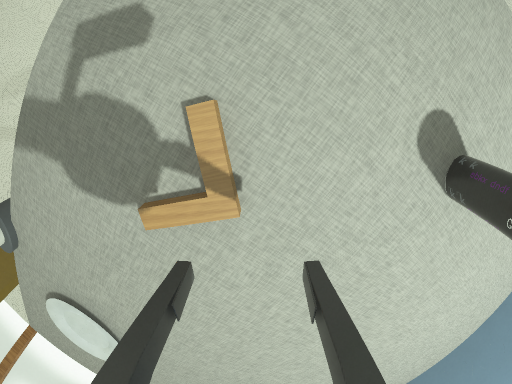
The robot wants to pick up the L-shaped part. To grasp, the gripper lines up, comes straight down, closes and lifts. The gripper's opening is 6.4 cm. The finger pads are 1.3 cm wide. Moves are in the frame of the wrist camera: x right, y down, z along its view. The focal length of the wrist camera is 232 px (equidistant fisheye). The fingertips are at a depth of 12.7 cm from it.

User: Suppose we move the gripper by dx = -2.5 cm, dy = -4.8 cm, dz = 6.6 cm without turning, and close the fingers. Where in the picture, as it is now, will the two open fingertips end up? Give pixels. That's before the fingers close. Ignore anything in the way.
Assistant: (184, 189) and (258, 187)

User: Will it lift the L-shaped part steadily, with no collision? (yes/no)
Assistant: yes
